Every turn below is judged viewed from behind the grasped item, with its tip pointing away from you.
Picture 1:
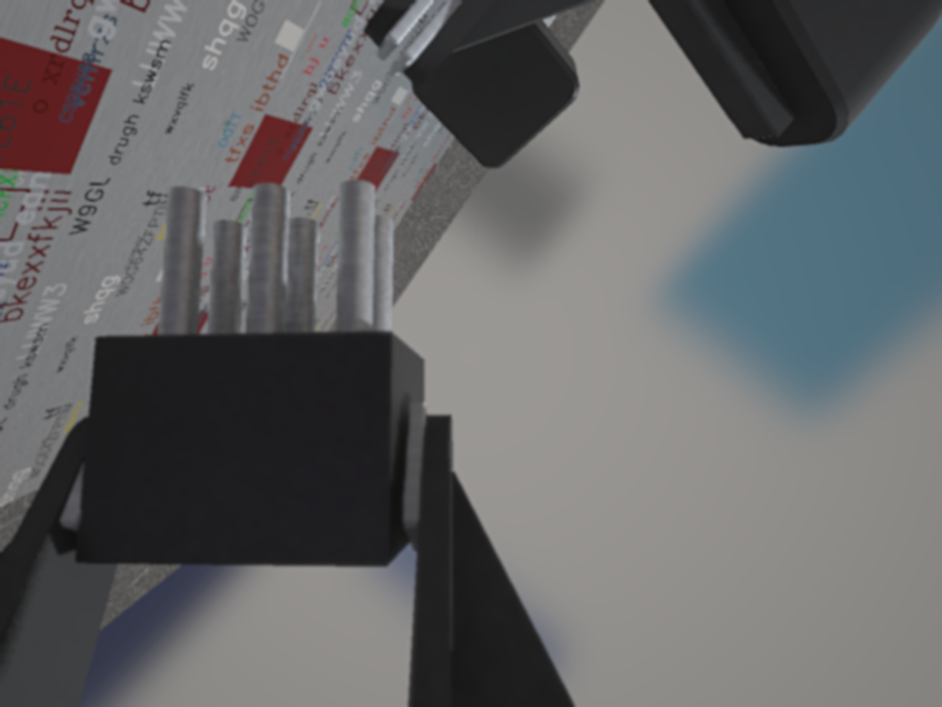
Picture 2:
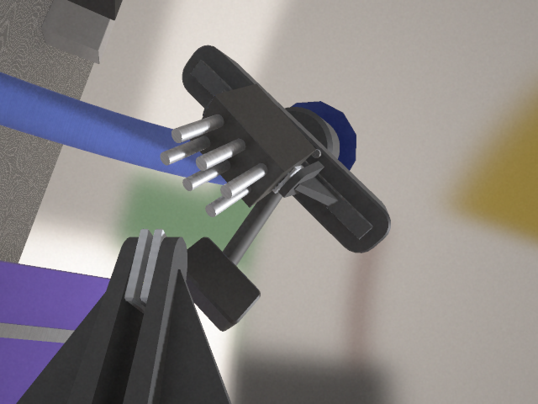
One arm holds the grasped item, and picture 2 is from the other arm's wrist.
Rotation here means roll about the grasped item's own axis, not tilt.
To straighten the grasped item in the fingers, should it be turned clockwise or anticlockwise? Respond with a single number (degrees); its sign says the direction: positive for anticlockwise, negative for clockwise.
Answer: -4

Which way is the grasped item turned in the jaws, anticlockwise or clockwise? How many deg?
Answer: 4° anticlockwise
